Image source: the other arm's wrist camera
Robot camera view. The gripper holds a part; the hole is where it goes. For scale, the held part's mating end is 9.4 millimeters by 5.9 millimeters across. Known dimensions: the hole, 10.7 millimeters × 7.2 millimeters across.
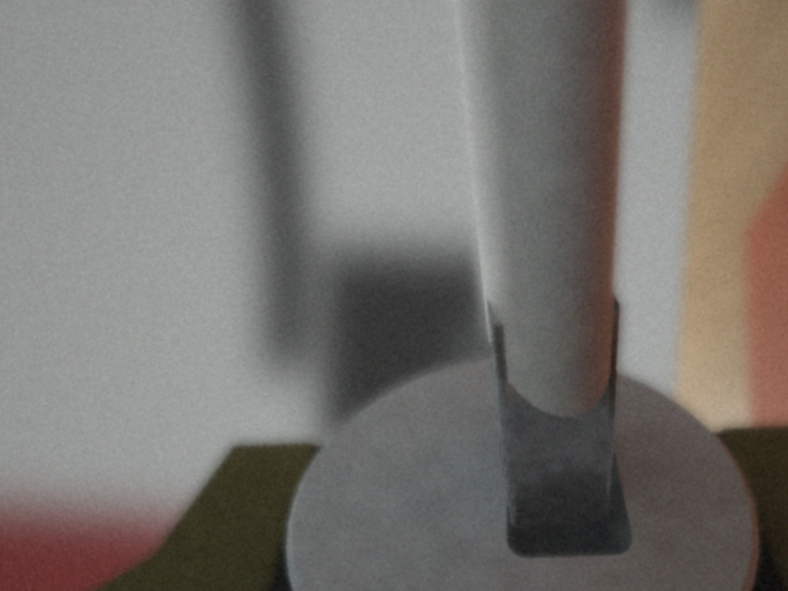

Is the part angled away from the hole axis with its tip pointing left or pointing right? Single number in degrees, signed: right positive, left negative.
2
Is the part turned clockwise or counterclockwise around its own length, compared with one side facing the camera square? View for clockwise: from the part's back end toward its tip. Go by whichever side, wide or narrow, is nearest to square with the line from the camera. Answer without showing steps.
counterclockwise
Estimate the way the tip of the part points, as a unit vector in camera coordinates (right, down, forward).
[0.06, 0.78, 0.62]
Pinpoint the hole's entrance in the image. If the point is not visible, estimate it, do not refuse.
(563, 484)
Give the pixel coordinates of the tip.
(548, 468)
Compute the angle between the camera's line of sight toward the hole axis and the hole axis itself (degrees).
42 degrees
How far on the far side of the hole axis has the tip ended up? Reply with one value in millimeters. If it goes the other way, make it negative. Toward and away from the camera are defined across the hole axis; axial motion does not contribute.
1.0
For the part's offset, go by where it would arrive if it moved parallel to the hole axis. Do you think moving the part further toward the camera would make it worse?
No
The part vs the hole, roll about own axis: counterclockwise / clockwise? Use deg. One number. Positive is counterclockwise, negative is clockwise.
6
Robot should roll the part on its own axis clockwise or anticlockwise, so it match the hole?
clockwise
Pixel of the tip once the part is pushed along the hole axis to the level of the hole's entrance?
(548, 471)
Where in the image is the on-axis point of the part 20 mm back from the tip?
(537, 151)
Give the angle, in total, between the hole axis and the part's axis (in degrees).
2 degrees
